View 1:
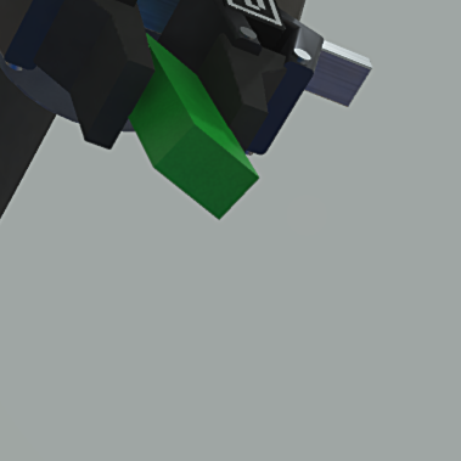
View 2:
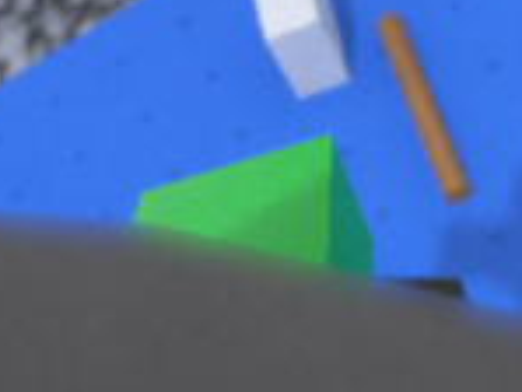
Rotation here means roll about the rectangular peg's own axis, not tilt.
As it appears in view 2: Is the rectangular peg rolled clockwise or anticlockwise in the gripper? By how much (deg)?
18 deg anticlockwise

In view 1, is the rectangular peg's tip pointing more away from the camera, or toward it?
Toward

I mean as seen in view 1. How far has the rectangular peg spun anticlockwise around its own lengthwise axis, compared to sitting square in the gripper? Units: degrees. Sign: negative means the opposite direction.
-18
